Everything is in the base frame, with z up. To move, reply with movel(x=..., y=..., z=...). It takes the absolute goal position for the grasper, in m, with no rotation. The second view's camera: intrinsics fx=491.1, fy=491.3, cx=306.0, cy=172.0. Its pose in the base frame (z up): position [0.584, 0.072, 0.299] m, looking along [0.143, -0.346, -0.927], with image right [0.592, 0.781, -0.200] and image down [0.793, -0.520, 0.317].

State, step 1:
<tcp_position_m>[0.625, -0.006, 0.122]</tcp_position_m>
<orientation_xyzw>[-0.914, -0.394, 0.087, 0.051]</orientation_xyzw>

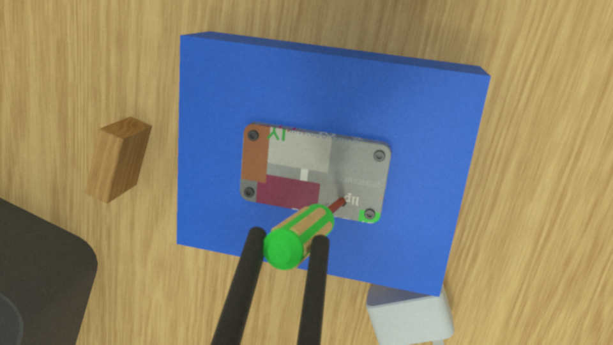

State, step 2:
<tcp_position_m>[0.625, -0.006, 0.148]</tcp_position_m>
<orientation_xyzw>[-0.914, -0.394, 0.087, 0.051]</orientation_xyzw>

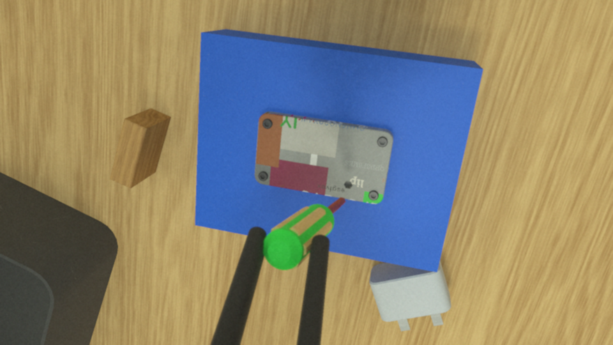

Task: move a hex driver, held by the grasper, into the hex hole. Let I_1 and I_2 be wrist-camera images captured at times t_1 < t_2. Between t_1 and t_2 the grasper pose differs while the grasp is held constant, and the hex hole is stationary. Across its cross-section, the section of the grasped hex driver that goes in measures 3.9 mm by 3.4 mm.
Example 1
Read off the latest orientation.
[-0.914, -0.394, 0.087, 0.051]
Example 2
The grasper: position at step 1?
[0.625, -0.006, 0.122]
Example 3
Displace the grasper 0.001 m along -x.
movel(x=0.624, y=-0.006, z=0.148)
